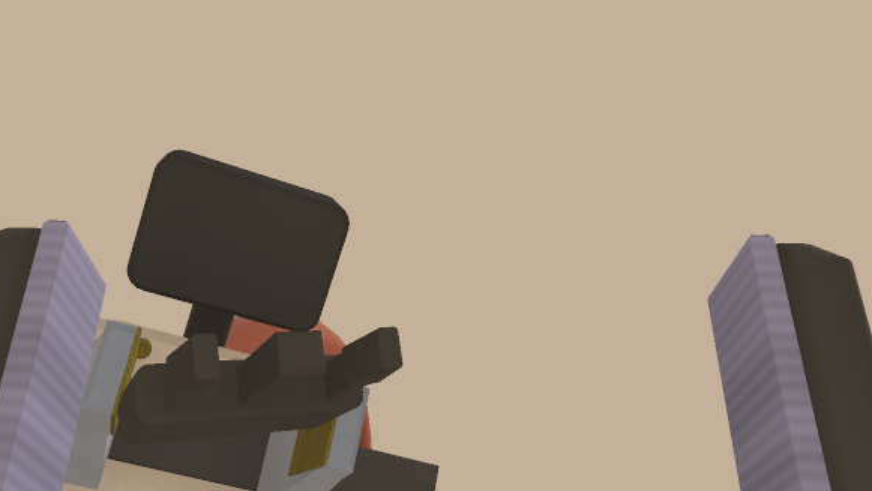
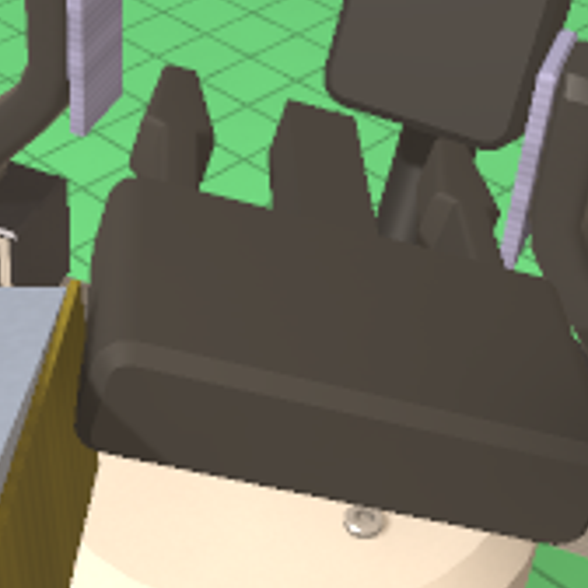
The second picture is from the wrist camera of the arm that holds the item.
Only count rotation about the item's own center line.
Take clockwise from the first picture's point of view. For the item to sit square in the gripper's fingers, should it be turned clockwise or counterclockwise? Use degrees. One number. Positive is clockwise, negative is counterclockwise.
19
